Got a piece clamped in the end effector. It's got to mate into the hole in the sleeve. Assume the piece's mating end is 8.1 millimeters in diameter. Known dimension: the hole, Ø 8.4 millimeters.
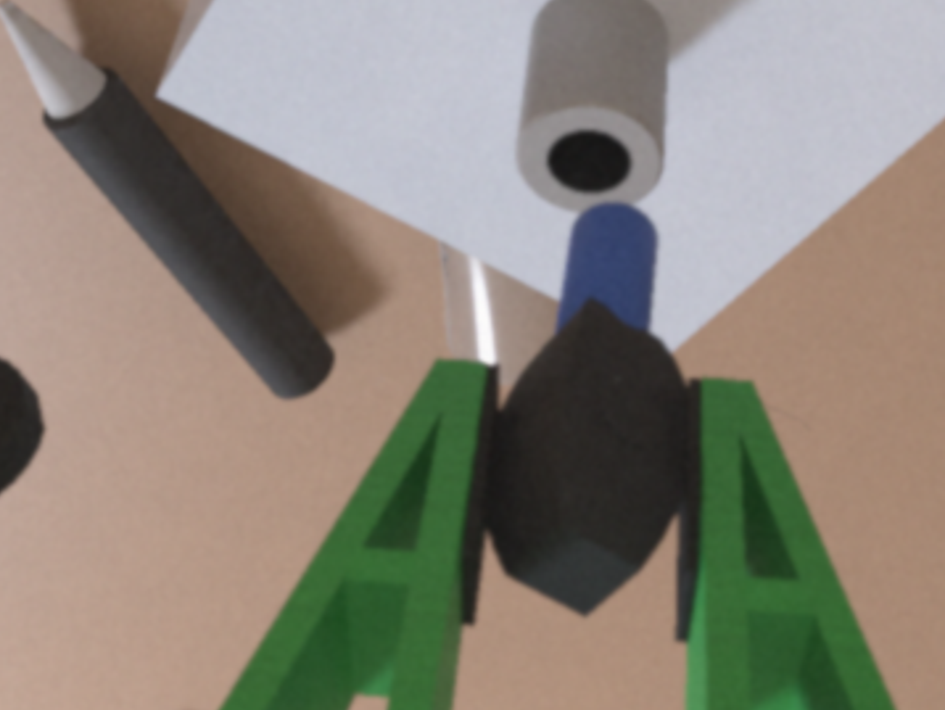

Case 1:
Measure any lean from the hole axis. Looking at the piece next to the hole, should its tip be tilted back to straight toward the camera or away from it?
Its tip should be tilted back toward the camera.
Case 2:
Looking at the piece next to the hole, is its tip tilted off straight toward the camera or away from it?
Its tip is tilted off away from the camera.
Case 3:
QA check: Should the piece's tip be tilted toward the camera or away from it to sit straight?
The tip should be tilted 8° toward the camera.
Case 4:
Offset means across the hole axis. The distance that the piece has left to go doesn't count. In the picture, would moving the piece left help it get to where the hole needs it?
Yes
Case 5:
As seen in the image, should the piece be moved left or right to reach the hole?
Left
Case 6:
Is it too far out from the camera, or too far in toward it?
Too far in toward the camera, 1.7 mm.
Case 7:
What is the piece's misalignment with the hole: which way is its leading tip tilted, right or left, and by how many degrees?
Right, 2 degrees
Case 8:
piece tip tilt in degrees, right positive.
2
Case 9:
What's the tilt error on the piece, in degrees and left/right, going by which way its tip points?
2° right
